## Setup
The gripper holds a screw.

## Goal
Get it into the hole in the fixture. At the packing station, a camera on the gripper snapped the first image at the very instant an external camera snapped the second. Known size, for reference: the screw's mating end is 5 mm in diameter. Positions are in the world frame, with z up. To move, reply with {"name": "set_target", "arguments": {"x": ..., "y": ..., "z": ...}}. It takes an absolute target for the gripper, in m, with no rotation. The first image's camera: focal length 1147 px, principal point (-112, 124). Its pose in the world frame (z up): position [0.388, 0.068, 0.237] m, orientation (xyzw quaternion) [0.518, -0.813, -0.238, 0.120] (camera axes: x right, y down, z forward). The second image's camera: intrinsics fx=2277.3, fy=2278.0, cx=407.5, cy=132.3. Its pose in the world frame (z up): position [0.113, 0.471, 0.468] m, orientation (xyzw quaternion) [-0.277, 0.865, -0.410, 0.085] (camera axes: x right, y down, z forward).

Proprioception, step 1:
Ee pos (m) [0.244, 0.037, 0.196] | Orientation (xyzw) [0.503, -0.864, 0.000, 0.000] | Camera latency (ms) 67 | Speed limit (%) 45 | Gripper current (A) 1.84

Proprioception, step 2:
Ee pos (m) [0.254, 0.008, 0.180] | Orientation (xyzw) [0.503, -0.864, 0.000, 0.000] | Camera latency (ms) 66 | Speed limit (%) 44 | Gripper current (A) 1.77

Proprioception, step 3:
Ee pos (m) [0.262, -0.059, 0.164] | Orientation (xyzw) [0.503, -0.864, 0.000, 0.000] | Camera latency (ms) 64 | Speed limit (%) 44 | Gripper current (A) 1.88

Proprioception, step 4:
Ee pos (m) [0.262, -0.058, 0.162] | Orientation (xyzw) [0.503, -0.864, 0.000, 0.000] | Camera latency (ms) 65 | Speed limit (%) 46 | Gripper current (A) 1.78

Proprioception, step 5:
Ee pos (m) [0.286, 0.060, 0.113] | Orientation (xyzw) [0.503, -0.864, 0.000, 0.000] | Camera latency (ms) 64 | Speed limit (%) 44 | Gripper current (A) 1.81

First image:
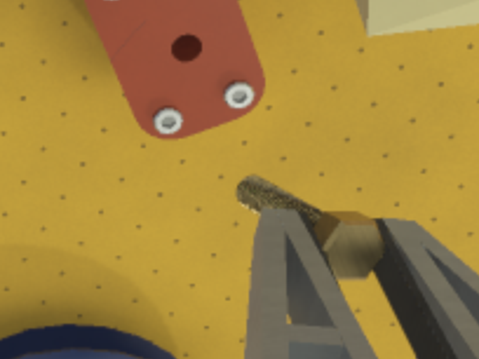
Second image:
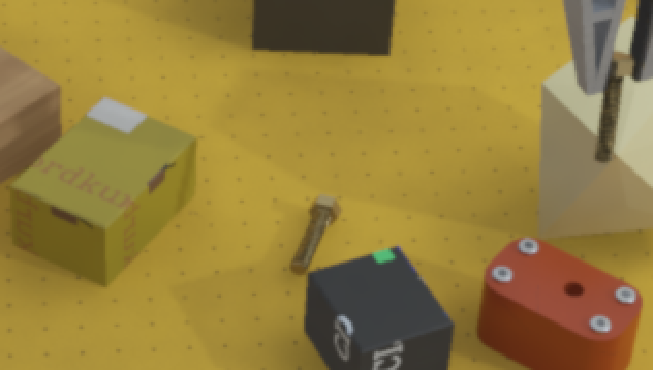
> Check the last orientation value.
[0.503, -0.864, 0.000, 0.000]
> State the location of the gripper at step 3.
[0.262, -0.059, 0.164]
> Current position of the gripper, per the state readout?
[0.286, 0.060, 0.113]
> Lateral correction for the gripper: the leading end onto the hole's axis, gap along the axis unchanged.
{"name": "set_target", "arguments": {"x": 0.287, "y": 0.061, "z": 0.113}}
